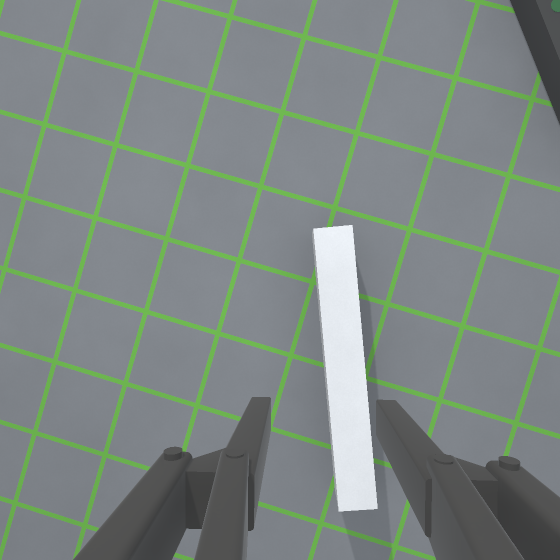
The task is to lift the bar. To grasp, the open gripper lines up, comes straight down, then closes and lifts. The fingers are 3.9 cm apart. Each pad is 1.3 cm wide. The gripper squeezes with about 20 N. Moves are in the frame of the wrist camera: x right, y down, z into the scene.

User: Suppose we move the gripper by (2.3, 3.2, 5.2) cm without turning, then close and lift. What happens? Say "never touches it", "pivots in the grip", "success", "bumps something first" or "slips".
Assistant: never touches it

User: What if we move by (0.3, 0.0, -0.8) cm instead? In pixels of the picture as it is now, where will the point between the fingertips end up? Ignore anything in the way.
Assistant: (332, 423)

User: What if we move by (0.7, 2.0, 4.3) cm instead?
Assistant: (327, 429)
